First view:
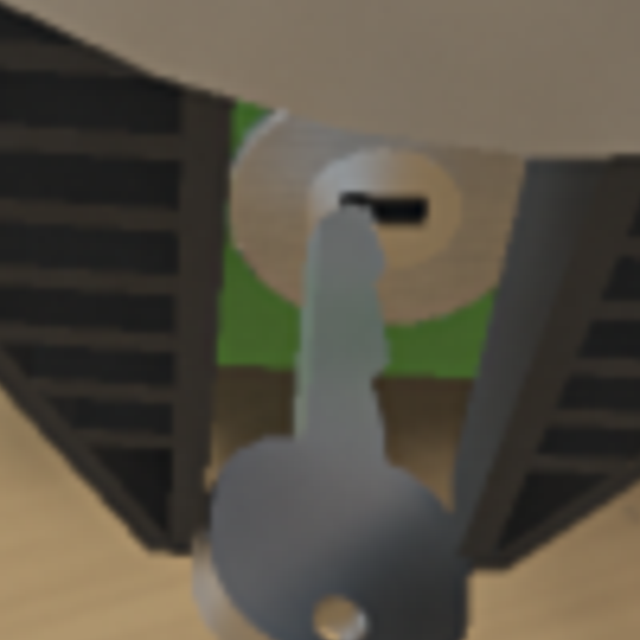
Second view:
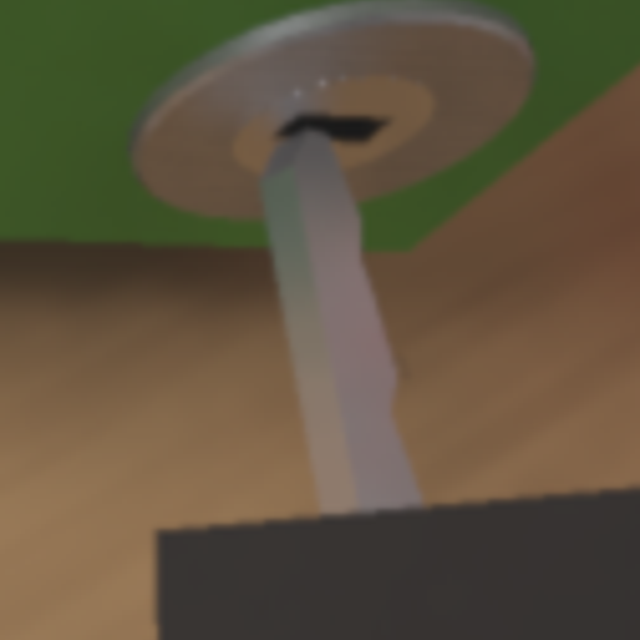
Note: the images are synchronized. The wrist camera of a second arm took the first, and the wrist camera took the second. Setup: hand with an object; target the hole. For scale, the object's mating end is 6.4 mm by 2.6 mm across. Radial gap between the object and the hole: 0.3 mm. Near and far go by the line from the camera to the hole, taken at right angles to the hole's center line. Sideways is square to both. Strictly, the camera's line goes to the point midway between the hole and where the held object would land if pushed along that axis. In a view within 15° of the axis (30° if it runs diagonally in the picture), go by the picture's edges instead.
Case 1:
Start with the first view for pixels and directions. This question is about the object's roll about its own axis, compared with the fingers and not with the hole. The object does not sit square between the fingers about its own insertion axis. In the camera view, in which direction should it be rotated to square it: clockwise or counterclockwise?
Counterclockwise

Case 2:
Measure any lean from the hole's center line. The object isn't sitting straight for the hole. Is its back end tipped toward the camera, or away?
Away

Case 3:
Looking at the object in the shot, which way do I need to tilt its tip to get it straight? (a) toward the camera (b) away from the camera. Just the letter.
b

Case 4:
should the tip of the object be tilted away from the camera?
yes

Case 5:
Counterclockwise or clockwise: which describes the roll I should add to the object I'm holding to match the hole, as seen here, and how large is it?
Counterclockwise, 18°.

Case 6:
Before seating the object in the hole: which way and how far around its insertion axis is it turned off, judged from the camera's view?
clockwise 18°

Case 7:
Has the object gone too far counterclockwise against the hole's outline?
No

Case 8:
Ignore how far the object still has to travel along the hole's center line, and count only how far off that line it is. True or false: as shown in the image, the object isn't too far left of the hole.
False

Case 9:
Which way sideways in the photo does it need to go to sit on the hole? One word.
right

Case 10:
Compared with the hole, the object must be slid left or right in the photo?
Right

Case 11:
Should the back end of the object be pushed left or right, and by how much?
Right, 2°

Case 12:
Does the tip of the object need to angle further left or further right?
Further left

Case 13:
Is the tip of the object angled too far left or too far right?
Too far right
